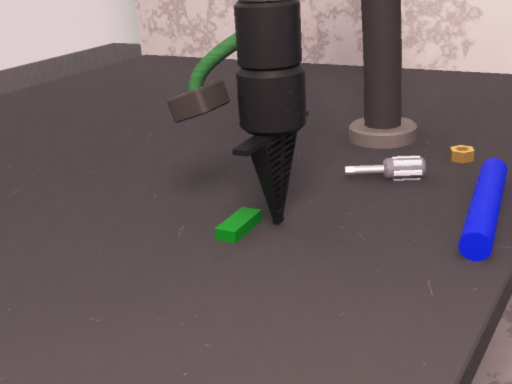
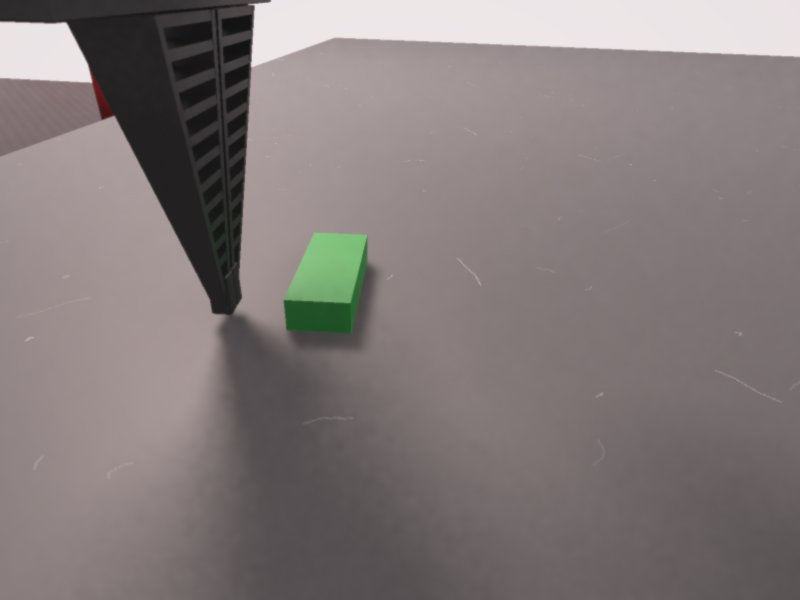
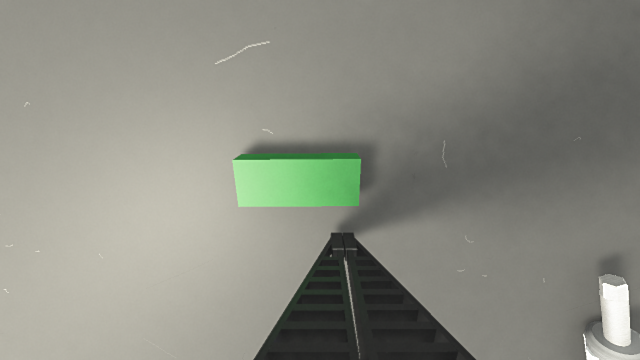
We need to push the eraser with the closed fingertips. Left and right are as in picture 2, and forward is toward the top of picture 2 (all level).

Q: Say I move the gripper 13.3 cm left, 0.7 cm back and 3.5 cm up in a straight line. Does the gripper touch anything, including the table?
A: No
